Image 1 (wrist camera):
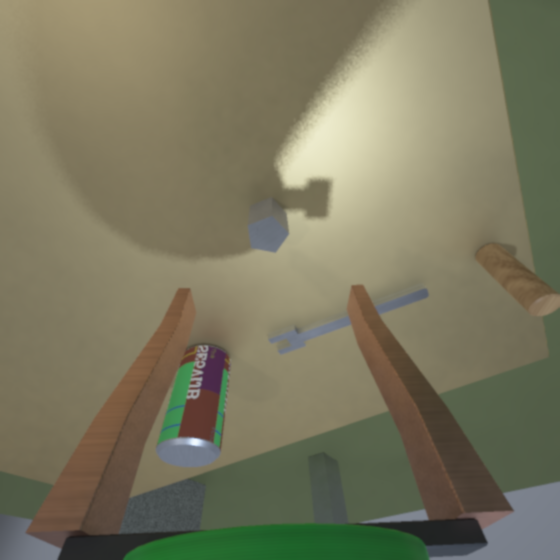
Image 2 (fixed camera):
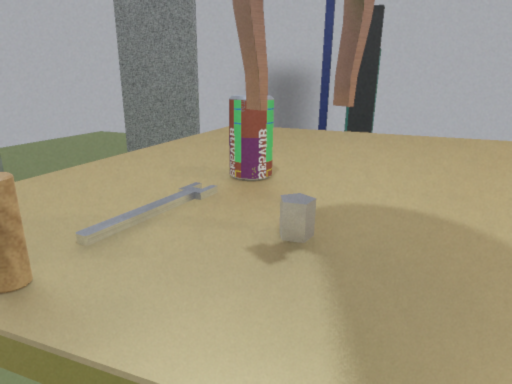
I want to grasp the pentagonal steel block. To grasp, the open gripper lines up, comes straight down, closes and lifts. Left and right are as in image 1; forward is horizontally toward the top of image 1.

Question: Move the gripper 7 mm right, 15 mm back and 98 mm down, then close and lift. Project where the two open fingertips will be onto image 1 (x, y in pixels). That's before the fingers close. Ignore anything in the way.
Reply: (227, 237) and (329, 236)

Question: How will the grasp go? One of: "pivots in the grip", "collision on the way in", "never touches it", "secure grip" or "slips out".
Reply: secure grip
